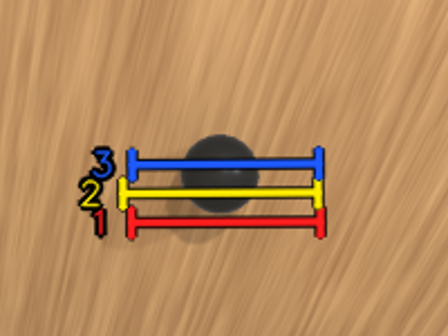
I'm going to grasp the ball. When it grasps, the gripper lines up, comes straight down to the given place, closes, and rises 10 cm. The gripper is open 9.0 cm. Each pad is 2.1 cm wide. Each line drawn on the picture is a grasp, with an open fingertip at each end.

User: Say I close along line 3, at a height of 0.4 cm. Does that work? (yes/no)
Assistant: yes
